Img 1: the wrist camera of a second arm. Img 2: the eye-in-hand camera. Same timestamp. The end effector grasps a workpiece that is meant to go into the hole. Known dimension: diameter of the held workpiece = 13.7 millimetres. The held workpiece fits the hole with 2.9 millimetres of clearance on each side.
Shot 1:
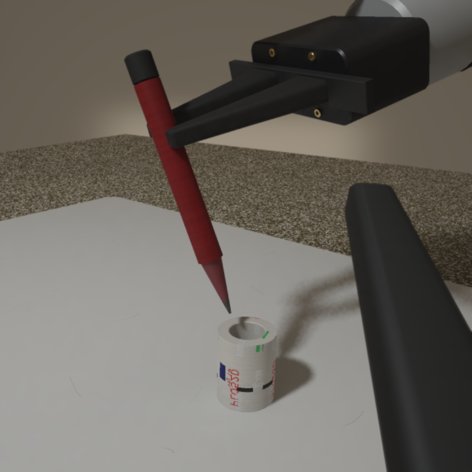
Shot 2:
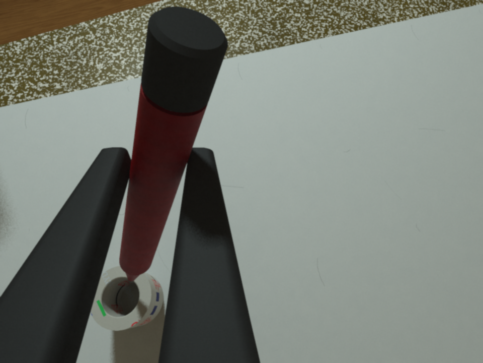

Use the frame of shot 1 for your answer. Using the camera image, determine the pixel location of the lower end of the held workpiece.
[230, 313]
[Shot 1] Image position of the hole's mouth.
[247, 330]
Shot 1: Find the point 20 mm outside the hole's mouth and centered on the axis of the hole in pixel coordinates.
[248, 296]
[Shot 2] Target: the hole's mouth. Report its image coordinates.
[120, 296]
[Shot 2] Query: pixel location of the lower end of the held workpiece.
[130, 282]
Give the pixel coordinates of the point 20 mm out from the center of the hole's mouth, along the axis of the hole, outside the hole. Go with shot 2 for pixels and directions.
[108, 295]
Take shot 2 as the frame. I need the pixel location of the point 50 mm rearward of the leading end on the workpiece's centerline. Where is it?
[140, 242]
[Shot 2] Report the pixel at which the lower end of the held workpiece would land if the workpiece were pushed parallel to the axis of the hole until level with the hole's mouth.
[135, 283]
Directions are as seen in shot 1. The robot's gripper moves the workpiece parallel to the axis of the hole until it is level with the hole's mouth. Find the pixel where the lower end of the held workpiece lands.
[229, 328]
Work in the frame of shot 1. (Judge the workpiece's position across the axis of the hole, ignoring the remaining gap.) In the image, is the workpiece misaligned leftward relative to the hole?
Yes
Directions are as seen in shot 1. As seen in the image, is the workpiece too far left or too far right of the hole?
Too far left
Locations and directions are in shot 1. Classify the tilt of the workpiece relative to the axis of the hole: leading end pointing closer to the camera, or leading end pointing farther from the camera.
Closer
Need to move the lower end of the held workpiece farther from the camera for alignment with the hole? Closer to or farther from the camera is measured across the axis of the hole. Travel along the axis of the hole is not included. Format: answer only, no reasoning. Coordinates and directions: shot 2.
Yes
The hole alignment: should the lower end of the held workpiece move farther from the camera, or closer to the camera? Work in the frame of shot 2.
Farther
